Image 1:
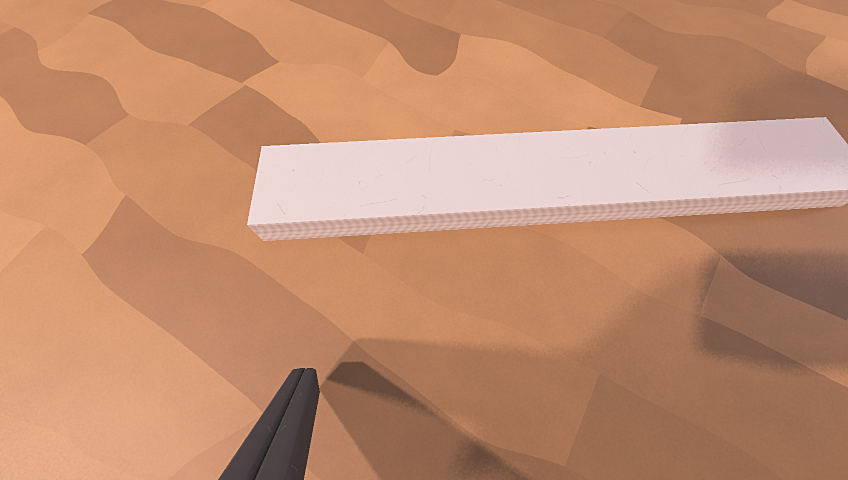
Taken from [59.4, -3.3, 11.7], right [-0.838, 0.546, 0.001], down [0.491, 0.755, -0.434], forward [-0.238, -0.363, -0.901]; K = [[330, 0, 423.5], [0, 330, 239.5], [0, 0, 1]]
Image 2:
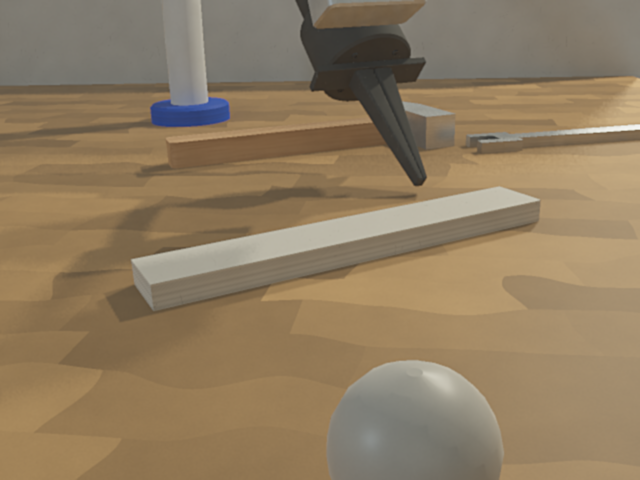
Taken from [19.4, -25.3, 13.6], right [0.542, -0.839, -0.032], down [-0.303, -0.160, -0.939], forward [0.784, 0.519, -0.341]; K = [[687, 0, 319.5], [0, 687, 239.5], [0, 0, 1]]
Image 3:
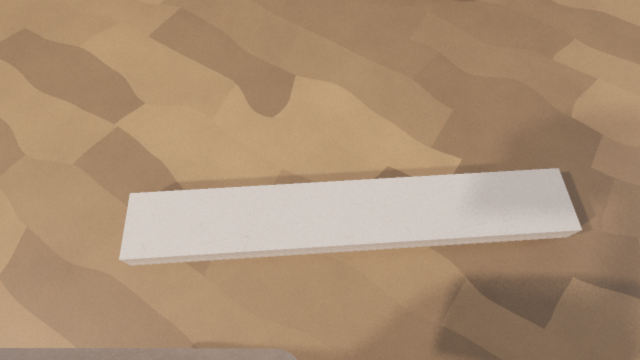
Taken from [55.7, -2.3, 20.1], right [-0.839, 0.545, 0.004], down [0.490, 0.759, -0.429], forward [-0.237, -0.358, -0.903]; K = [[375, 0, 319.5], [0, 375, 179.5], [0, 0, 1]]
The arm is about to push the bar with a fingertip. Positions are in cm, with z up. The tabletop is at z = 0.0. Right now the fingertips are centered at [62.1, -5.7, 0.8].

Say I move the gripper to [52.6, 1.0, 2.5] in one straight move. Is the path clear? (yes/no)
yes
